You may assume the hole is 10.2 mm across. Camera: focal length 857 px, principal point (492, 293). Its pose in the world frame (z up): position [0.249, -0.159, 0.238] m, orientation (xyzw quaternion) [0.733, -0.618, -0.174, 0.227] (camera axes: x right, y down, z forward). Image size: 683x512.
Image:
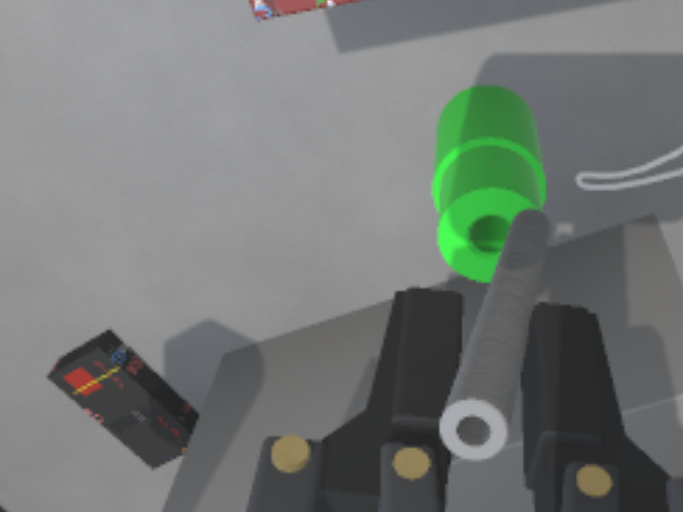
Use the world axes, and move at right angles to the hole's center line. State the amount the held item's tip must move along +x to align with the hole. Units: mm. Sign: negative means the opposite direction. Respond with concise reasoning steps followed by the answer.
Move right ≈ -9.2 mm, along [0.26, -0.96, 0.00]
Move to the far side ≈ 2.9 mm, along [-0.96, -0.26, 0.00]
x: -9.2 × 0.26 + 2.9 × -0.96 = -5.2 mm
Answer: -5.2

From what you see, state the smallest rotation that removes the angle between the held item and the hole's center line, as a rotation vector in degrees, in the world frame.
[10, -11, 0]

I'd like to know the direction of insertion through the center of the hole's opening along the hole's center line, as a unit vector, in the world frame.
[0.00, 0.00, -1.00]

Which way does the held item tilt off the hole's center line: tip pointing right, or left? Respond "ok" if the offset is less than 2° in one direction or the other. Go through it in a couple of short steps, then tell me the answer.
Tip at (530, 227)
50 mm back along its center line: (508, 305)
If it were straight, that would be at (547, 360)
The difference has a component of 34.4 px left
At about 5.6 px/mm, that's 34.4 / 5.6 = 6.1 mm
Its back end leans asin(6.1 / 50) = 7° that way, so its tip points right
Answer: Right

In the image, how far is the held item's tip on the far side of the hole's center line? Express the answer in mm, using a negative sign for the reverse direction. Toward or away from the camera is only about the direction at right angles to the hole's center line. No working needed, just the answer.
-2.9

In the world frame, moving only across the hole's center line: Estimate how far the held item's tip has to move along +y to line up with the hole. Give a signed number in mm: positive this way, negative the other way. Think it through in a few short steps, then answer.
Move right ≈ -9.2 mm, along [0.26, -0.96, 0.00]
Move to the far side ≈ 2.9 mm, along [-0.96, -0.26, 0.00]
y: -9.2 × -0.96 + 2.9 × -0.26 = 8.1 mm
Answer: +8.1

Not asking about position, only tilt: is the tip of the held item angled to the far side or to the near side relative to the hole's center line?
Far side

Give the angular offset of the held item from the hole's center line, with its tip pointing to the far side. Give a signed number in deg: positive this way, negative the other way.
+13
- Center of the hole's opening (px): (491, 236)
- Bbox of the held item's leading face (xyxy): [511, 208, 549, 245]
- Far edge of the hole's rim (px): (493, 255)
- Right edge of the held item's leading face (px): (549, 226)
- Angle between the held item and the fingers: 23°
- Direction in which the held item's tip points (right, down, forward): [0.12, -0.35, 0.93]
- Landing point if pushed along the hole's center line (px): (530, 222)
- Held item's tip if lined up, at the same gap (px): (492, 241)
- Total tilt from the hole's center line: 15°
